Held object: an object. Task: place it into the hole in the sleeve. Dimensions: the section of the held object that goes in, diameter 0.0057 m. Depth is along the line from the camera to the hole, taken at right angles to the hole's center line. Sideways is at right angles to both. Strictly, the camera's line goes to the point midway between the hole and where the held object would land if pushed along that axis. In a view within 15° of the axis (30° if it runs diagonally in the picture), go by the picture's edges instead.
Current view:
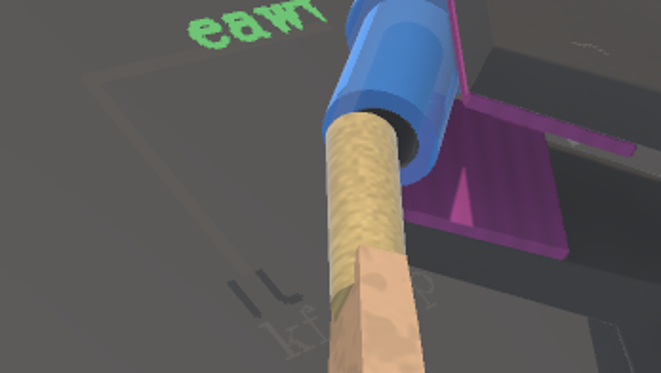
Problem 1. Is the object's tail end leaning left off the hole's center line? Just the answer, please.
no
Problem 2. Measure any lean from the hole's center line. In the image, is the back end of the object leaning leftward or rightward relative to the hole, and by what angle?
Rightward, 15°
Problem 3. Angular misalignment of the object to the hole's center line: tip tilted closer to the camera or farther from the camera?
closer
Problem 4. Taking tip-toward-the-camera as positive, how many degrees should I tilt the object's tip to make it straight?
-3 degrees
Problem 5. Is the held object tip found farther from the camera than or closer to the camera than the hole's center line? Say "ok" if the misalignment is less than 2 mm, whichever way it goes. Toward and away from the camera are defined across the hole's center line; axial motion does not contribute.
closer
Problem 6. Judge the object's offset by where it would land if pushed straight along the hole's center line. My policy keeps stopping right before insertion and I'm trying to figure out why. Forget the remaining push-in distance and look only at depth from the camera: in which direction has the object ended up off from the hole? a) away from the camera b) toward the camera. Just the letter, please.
b
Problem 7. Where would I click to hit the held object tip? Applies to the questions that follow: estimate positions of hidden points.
(361, 137)
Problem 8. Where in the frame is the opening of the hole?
(380, 139)
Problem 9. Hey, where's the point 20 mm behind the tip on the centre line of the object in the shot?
(371, 322)
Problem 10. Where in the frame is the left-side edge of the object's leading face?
(326, 129)
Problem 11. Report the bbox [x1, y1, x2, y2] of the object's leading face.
[325, 110, 396, 162]
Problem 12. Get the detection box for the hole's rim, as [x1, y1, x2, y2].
[345, 110, 415, 168]
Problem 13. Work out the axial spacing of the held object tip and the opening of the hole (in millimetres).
5 mm
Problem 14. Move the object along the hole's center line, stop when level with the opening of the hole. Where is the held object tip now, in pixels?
(374, 103)
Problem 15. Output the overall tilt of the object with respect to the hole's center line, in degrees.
15°
